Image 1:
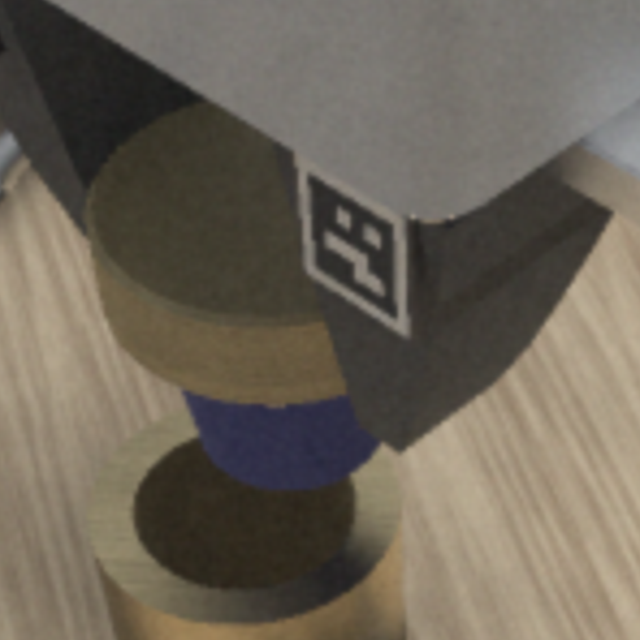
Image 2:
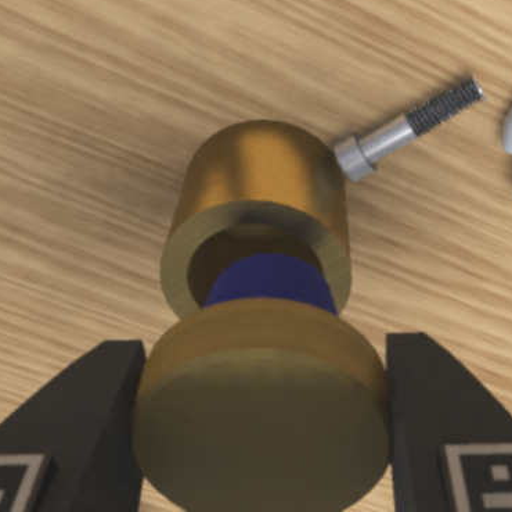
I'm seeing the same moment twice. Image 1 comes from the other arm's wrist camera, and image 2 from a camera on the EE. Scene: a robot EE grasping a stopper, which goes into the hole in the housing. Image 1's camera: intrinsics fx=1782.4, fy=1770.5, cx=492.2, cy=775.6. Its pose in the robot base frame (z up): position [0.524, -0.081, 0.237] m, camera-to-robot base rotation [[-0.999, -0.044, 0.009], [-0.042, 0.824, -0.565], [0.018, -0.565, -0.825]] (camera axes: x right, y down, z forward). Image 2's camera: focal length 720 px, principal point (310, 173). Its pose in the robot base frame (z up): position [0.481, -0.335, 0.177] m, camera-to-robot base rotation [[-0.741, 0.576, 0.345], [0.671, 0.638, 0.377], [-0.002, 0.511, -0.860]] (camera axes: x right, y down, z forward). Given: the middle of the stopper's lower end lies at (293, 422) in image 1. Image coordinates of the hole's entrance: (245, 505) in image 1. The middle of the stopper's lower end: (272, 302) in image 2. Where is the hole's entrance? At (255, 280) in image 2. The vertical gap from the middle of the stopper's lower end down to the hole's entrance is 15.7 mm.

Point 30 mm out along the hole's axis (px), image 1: (223, 352)
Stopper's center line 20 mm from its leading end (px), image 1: (282, 312)
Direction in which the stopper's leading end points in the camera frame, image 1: [-0.02, 0.56, 0.83]
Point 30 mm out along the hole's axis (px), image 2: (246, 374)
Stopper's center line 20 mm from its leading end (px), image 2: (267, 371)
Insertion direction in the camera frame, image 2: [0.00, -0.51, 0.86]
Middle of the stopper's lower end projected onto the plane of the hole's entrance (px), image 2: (275, 258)
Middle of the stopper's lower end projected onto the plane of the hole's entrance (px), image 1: (301, 498)

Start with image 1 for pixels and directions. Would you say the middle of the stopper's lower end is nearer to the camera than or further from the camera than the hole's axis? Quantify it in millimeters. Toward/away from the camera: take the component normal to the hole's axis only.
0.2 mm further

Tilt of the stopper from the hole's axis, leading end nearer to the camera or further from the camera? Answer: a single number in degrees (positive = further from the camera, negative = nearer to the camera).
0.0

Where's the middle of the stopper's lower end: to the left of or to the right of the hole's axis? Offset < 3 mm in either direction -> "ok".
Right
